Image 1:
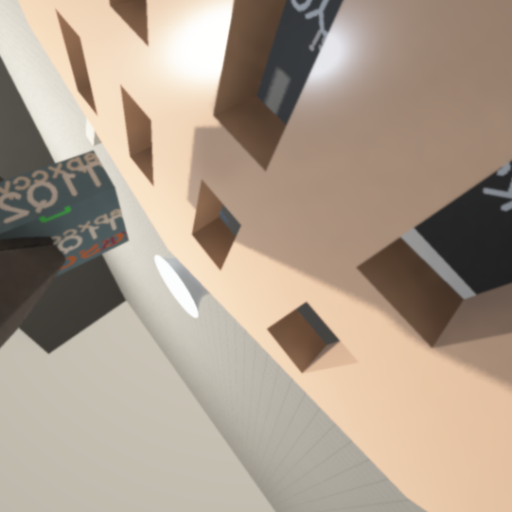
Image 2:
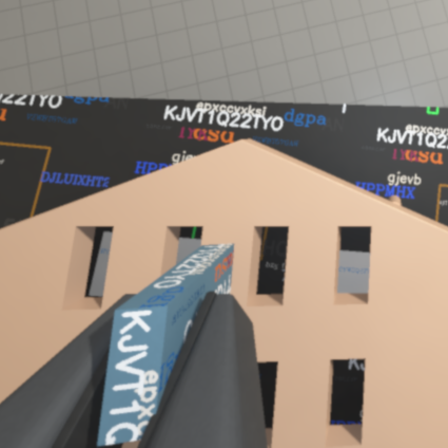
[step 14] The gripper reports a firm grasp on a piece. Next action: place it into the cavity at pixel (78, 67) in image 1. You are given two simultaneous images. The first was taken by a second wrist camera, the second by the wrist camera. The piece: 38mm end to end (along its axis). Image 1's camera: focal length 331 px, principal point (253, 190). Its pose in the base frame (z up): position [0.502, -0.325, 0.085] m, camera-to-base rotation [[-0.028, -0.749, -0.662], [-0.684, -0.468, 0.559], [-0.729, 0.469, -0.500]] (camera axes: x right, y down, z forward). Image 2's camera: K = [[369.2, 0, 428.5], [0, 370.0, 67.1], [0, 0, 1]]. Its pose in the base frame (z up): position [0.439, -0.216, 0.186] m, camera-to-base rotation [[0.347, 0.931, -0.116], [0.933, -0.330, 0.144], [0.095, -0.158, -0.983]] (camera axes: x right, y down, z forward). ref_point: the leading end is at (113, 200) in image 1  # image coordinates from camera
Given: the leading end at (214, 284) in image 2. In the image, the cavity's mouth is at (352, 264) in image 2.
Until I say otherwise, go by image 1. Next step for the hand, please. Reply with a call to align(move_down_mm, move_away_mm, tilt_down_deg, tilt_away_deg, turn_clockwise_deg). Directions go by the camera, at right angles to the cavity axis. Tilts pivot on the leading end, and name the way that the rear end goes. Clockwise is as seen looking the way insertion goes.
align(-26.2, 23.7, 4, -5, 1)
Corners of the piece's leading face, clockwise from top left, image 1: (93, 149), (115, 187), (129, 240), (112, 210)
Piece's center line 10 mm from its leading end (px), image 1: (54, 225)
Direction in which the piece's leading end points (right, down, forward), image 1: [0.79, -0.40, 0.46]
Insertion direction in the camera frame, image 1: [0.73, -0.47, 0.50]
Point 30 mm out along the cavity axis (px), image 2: (338, 313)
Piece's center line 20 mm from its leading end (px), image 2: (181, 321)
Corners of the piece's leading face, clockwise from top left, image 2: (202, 245), (234, 243), (227, 324), (194, 327)
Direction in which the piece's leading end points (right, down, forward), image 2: [-0.20, 0.17, 0.97]
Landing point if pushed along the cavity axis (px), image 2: (232, 268)
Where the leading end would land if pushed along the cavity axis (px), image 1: (166, 173)
